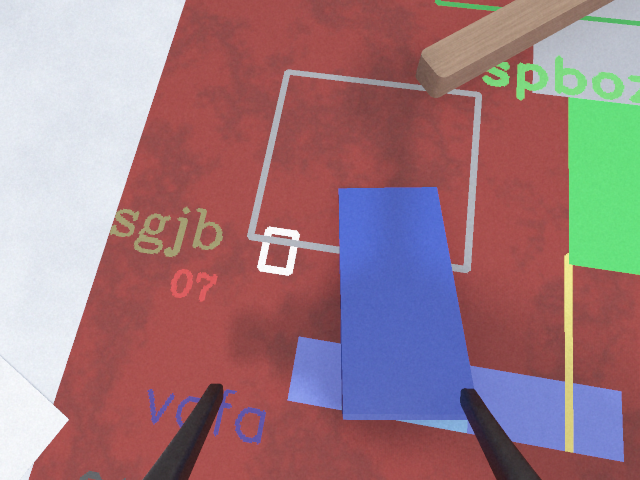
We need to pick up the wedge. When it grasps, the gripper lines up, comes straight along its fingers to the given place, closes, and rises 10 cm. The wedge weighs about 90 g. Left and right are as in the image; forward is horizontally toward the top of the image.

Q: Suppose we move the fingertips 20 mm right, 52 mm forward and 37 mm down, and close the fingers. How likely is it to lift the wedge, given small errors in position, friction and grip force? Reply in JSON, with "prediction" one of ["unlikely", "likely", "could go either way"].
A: {"prediction": "likely"}

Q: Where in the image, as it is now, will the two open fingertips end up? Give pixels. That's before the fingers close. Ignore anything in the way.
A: (290, 271) and (468, 273)

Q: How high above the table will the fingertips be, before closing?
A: 7 mm

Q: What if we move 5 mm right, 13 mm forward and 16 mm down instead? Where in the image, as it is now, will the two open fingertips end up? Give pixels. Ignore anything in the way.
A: (248, 356) and (458, 359)

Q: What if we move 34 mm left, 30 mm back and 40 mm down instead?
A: (164, 458) and (360, 463)

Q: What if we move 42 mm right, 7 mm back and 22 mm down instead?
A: (339, 406) and (552, 410)

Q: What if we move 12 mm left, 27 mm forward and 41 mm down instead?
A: (225, 325) and (404, 327)

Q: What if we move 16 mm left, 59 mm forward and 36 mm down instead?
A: (218, 258) and (392, 259)
